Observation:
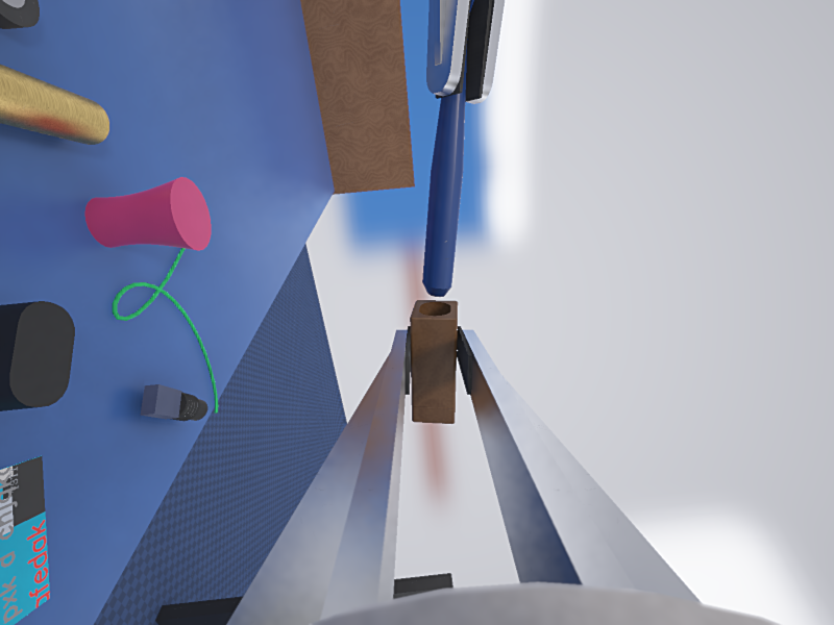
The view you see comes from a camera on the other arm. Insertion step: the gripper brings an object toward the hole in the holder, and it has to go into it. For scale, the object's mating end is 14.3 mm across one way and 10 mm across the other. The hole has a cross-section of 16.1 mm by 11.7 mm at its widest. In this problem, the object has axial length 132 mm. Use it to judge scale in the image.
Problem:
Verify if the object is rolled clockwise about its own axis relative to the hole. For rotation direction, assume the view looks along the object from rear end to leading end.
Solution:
no
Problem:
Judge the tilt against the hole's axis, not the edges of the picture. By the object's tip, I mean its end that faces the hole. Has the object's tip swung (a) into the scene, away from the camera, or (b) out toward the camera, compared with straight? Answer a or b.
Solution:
b
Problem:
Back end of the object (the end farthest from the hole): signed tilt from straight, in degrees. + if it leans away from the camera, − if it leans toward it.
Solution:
3°
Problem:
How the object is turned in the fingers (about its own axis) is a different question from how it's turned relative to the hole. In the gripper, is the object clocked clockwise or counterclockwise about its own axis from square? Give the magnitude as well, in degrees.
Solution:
clockwise, 16 deg
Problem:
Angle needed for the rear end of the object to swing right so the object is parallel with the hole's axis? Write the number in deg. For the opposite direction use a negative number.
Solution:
-5
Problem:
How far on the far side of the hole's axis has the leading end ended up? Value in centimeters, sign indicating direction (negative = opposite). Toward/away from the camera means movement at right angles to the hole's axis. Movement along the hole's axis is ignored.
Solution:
0.94
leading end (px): (436, 294)
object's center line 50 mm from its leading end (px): (447, 158)
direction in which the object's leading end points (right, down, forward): [-0.07, 0.95, 0.29]
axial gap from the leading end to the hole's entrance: 0.27 cm
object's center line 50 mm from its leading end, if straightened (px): (436, 157)
